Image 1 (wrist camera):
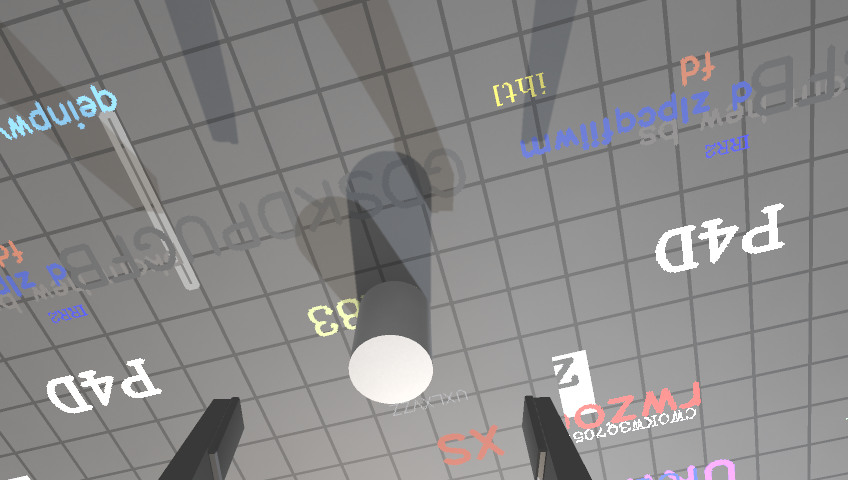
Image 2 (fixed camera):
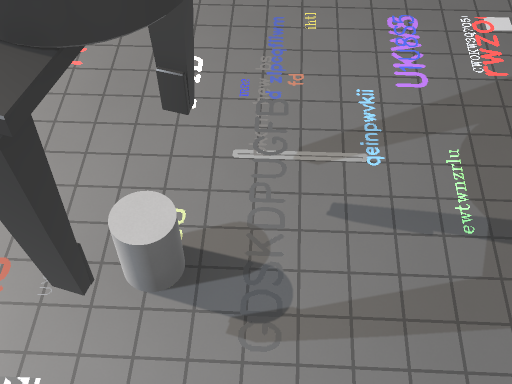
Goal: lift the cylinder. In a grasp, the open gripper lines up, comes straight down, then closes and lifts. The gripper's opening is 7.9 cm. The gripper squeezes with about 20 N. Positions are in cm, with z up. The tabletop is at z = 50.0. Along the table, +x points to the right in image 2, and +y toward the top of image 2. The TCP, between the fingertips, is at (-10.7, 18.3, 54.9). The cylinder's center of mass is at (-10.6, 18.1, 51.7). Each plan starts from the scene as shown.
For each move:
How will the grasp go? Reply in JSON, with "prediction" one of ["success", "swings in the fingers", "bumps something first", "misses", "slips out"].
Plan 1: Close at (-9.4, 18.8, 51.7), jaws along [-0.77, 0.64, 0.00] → {"prediction": "slips out"}
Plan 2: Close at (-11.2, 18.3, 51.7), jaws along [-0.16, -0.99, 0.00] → {"prediction": "success"}
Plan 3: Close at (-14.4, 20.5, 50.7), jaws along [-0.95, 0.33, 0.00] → {"prediction": "bumps something first"}
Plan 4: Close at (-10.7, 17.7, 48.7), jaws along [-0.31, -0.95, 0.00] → {"prediction": "bumps something first"}
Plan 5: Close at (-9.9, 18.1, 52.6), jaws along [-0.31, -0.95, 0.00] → {"prediction": "success"}
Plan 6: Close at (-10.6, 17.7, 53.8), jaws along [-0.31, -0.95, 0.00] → {"prediction": "misses"}
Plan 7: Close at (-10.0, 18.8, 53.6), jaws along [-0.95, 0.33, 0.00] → {"prediction": "misses"}
